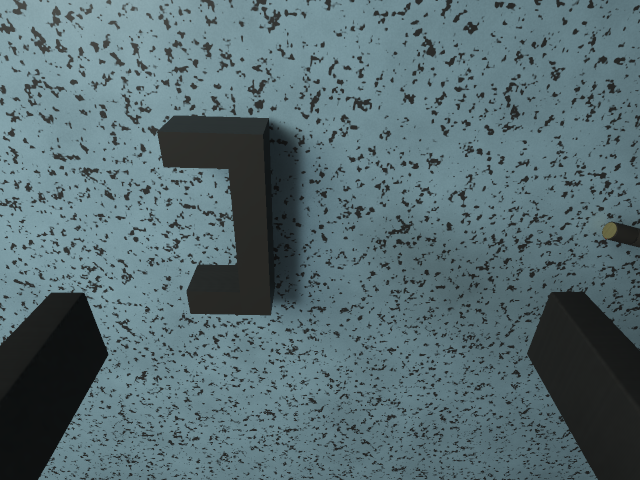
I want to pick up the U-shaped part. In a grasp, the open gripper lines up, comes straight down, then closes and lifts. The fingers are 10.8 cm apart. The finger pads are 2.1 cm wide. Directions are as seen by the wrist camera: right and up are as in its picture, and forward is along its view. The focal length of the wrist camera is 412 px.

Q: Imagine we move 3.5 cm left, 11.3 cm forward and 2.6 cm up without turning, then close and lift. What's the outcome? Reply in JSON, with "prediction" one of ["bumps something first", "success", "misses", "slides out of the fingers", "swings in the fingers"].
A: {"prediction": "success"}
